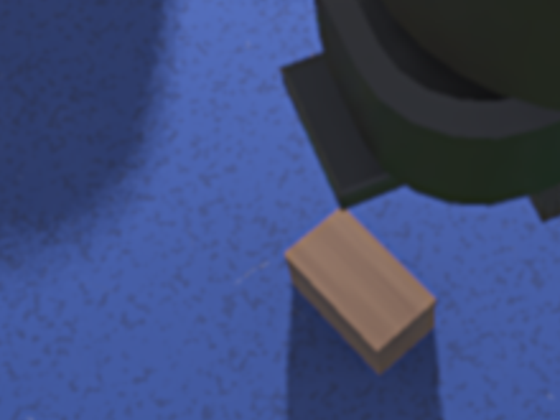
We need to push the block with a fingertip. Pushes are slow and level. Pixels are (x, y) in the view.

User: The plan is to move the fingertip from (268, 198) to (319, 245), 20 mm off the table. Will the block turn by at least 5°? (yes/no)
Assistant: no
